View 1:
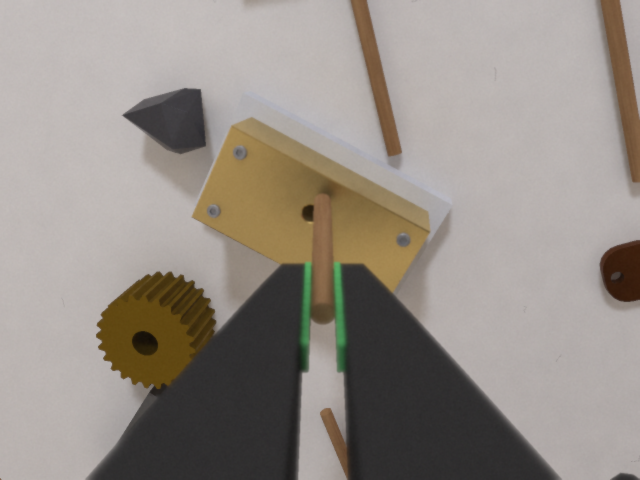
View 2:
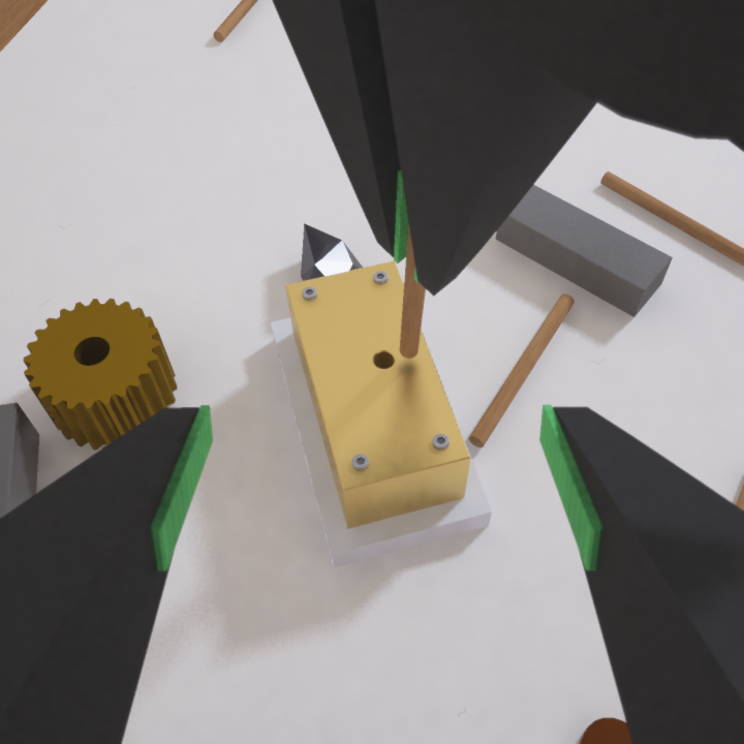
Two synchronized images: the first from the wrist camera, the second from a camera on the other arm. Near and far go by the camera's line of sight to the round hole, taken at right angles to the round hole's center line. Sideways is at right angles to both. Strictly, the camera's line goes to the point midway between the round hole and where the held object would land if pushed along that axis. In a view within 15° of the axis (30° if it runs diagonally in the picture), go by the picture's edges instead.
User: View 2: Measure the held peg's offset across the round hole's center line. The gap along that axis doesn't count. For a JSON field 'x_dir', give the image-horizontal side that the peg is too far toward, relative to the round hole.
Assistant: right
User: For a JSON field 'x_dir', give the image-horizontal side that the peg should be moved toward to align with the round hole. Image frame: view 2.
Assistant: left
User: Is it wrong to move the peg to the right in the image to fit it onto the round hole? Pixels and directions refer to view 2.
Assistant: Yes
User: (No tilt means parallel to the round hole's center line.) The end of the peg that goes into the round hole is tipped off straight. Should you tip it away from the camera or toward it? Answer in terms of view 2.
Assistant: toward
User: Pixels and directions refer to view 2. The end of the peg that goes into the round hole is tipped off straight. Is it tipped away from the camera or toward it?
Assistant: away
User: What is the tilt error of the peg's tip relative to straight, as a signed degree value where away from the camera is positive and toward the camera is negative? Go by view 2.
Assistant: +10.4°
